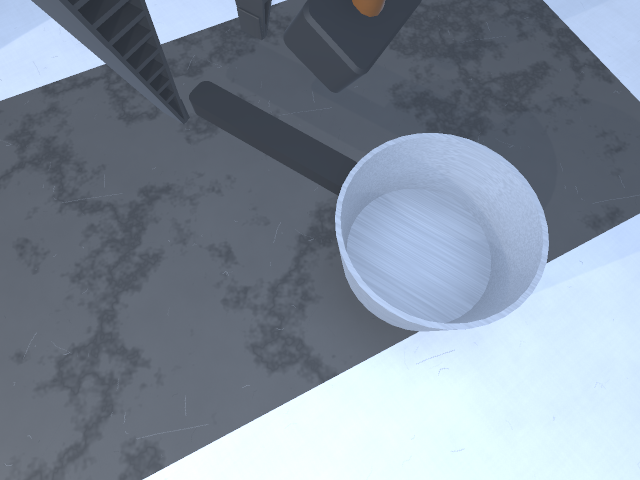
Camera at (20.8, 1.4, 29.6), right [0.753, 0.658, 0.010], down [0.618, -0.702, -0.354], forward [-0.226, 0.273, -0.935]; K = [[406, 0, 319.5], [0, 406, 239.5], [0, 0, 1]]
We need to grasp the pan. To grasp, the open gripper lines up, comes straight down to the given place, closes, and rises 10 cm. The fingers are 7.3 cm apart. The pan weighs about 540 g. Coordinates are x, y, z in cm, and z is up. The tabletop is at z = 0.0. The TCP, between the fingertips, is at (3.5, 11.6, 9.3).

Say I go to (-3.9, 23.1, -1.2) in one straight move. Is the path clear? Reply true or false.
false
